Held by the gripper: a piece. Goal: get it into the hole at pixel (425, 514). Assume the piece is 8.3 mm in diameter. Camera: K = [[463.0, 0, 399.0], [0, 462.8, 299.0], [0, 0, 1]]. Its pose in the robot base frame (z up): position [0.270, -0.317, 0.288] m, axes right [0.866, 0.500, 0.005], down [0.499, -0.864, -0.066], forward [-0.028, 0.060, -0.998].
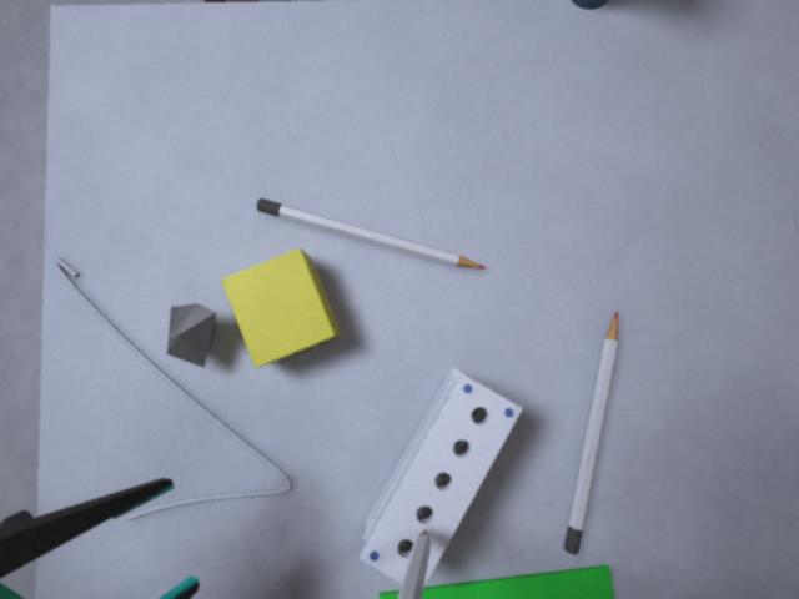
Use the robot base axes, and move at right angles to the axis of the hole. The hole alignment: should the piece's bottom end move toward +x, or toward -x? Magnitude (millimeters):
-x, 3.9 mm
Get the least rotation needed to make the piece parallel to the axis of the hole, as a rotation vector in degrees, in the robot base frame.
[0, 9, 0]
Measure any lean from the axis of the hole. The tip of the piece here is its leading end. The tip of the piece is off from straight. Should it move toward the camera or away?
toward
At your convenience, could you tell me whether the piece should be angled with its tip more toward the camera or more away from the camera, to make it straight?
Toward
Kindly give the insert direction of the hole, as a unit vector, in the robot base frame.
[0.00, 0.00, -1.00]
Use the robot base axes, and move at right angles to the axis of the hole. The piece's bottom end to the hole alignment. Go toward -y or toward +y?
+y
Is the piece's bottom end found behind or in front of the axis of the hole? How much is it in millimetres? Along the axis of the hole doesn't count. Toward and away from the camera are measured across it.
Behind, 7.3 mm
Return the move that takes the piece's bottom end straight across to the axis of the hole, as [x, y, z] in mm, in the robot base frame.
[-3.9, 6.2, 0.0]
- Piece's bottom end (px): (425, 529)
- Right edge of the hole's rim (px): (433, 513)
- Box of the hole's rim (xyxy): [416, 505, 433, 524]
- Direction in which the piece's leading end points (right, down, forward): [0.13, 0.15, 0.98]
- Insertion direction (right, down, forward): [-0.01, 0.07, 1.00]
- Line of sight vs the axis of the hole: 21°
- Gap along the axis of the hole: 0.2 mm
